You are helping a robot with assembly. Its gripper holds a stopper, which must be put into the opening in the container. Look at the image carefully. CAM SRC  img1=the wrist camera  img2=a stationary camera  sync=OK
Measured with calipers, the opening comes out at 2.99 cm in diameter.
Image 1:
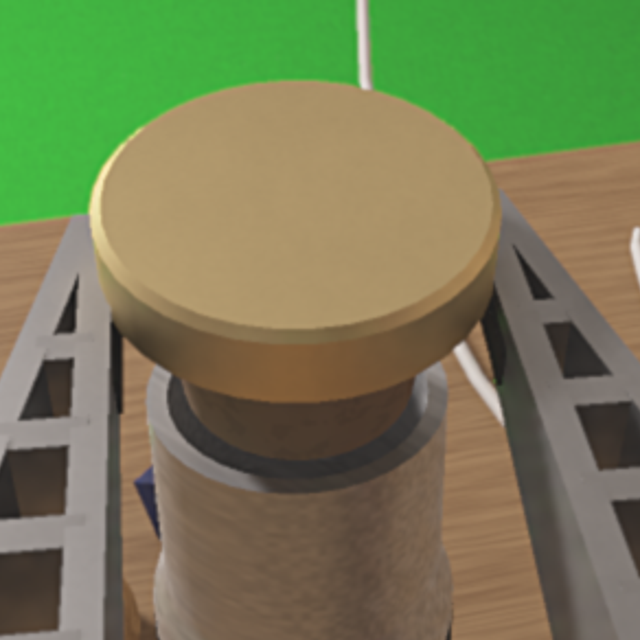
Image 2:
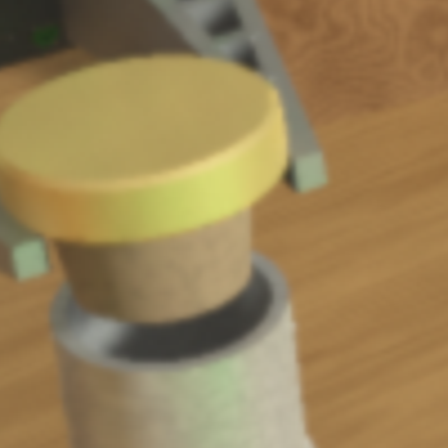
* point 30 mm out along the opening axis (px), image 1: (290, 163)
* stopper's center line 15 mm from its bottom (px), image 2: (145, 186)
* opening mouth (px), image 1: (297, 388)
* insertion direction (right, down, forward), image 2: [0.05, 0.79, 0.61]

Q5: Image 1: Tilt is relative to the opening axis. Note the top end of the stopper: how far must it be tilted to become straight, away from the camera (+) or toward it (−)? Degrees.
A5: 6°

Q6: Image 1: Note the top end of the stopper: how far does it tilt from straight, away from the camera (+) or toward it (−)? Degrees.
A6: -6°
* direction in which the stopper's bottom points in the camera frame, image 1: [-0.01, 0.74, 0.68]
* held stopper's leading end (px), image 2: (162, 279)

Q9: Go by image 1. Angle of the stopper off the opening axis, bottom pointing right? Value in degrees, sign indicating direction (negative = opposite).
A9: -1

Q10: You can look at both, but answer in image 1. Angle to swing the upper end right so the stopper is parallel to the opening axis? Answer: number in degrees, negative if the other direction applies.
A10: -1
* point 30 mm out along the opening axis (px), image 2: (145, 125)
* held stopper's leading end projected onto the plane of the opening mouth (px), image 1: (299, 396)
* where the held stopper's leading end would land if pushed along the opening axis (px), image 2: (164, 299)
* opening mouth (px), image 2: (169, 303)
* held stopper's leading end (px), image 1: (299, 372)

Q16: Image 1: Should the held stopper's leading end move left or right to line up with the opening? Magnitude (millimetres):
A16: 0 mm

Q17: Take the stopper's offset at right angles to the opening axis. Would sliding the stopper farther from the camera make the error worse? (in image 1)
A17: No

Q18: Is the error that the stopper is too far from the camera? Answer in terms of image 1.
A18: No
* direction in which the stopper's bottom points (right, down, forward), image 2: [0.10, 0.84, 0.53]
